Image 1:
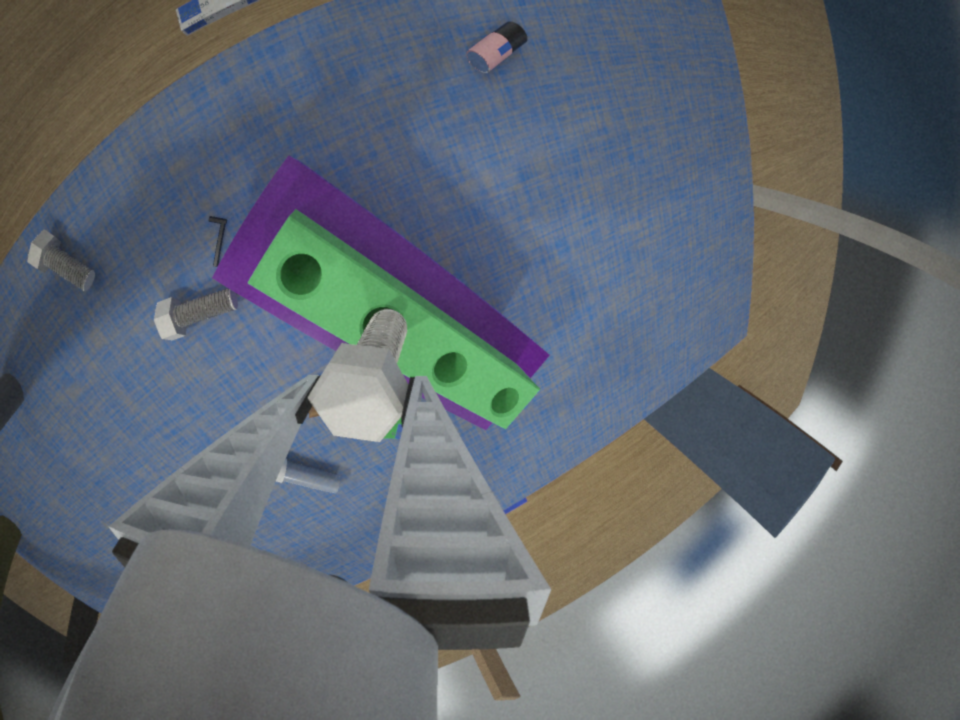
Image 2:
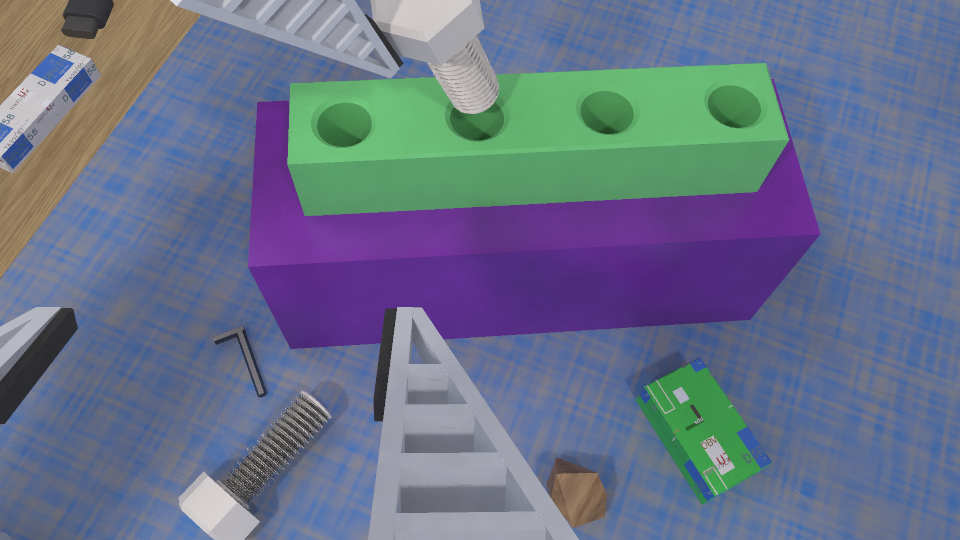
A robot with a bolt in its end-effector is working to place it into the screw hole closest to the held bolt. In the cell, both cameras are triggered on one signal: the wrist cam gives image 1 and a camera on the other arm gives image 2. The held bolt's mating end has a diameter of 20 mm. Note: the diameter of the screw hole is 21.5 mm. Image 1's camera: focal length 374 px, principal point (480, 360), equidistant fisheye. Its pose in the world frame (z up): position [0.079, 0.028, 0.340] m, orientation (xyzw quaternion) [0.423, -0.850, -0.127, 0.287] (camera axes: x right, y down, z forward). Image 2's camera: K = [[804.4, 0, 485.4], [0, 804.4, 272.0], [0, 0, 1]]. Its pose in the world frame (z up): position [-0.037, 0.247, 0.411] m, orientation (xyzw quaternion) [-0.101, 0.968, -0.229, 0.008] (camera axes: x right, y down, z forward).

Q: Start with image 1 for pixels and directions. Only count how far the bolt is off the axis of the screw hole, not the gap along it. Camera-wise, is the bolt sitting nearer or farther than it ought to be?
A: nearer
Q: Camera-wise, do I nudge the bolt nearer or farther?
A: farther
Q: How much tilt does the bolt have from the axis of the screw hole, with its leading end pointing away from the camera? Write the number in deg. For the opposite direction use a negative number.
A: 7
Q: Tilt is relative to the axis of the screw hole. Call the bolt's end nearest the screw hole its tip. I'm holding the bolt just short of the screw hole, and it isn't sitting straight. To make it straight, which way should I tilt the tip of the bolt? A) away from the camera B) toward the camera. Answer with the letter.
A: B
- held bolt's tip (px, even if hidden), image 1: (388, 326)
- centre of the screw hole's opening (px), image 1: (382, 326)
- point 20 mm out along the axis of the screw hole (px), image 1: (388, 342)
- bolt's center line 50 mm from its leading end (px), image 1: (367, 375)
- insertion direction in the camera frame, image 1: [-0.38, -0.46, 0.80]
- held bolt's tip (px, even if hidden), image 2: (475, 91)
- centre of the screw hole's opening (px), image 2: (477, 115)
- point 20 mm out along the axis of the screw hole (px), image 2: (478, 81)
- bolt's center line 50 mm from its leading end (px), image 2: (438, 25)
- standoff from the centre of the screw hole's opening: 0.92 cm
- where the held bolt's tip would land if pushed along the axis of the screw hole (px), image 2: (474, 106)
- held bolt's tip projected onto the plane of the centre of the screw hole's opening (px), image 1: (386, 319)
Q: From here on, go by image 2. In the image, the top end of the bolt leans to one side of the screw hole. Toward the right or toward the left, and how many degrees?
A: Toward the left, 15°
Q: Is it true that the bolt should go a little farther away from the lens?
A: No
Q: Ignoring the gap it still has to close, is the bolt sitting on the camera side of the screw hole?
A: No
